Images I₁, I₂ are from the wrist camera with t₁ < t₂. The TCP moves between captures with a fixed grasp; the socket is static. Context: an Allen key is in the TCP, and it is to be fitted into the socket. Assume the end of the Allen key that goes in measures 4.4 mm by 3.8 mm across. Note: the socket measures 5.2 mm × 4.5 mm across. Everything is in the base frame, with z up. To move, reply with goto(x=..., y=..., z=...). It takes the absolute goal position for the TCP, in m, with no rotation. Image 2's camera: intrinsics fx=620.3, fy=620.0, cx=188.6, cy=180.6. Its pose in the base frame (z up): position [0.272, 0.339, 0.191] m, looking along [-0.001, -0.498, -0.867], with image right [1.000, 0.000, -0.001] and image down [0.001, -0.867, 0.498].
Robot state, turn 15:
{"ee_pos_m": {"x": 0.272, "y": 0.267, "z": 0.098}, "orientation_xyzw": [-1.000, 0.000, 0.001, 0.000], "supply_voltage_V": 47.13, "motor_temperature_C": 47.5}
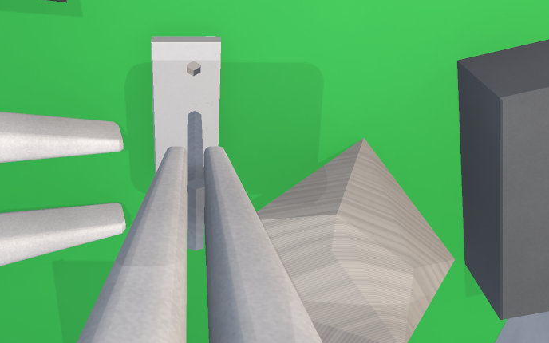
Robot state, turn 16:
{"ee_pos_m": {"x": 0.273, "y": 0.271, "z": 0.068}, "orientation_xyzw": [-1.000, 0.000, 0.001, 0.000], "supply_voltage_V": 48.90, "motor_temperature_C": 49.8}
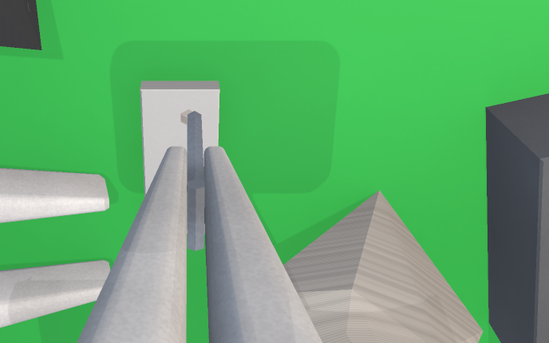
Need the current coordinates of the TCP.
{"x": 0.273, "y": 0.271, "z": 0.068}

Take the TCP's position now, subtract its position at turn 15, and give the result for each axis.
{"x": 0.001, "y": 0.004, "z": -0.030}
